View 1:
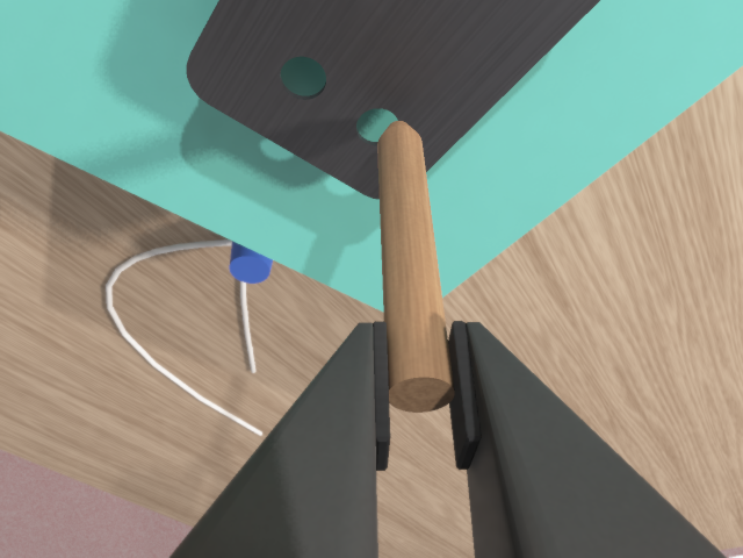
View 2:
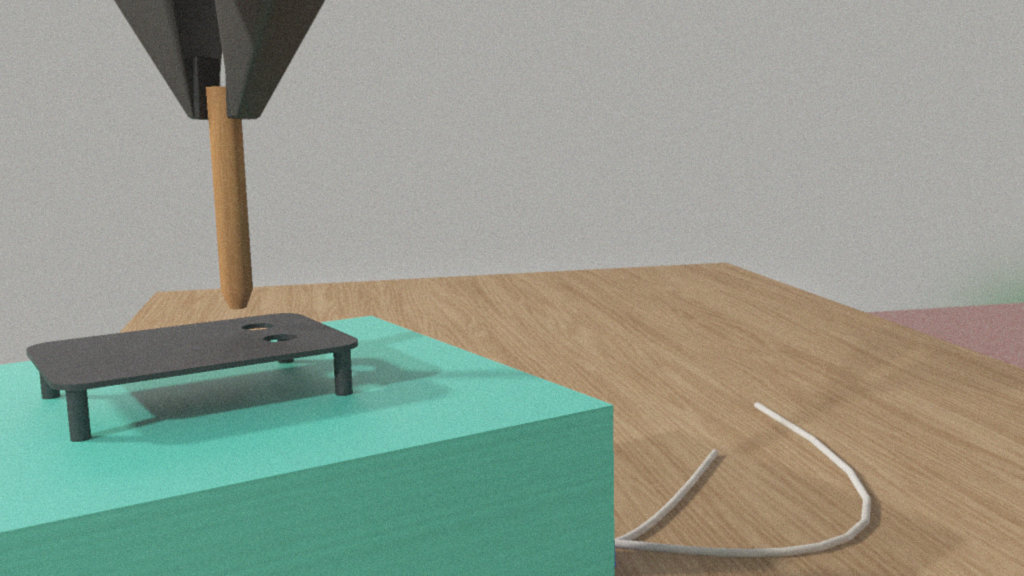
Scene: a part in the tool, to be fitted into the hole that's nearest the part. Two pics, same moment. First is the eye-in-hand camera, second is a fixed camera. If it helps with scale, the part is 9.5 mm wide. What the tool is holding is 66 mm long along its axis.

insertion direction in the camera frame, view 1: [-0.01, -0.74, 0.67]

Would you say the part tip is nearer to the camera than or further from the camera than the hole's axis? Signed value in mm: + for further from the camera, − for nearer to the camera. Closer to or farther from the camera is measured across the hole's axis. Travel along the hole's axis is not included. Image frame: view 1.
-2.9

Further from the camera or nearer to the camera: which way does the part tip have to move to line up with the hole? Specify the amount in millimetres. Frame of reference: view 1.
further, 2.9 mm

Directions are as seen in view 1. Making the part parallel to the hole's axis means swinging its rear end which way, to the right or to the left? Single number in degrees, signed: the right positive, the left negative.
0.0
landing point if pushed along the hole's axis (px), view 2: (239, 327)
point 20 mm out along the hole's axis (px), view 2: (253, 261)
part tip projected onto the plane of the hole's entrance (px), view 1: (397, 115)
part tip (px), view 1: (398, 130)
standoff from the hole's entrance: 6.2 mm
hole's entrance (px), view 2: (257, 326)
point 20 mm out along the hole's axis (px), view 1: (379, 182)
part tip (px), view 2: (238, 307)
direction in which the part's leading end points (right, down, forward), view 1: [-0.02, -0.74, 0.67]
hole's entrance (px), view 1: (377, 127)
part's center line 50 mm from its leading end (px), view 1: (413, 307)
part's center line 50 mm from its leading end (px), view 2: (226, 141)
